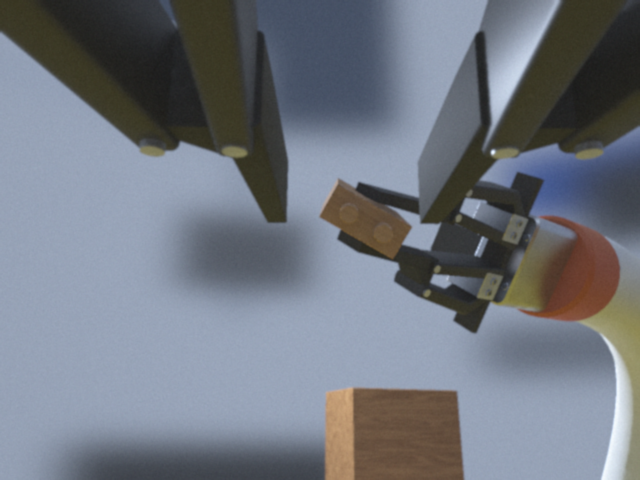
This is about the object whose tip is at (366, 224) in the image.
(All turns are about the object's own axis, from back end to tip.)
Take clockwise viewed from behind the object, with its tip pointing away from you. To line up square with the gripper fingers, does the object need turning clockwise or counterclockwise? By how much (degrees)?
10 degrees clockwise

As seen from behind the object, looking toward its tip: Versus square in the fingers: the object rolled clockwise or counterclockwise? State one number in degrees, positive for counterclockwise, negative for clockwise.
10

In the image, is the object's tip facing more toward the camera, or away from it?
toward

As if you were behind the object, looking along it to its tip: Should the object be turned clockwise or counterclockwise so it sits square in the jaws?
clockwise

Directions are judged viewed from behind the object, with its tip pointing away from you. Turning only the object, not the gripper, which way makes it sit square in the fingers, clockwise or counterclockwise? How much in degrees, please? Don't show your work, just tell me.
10 degrees clockwise
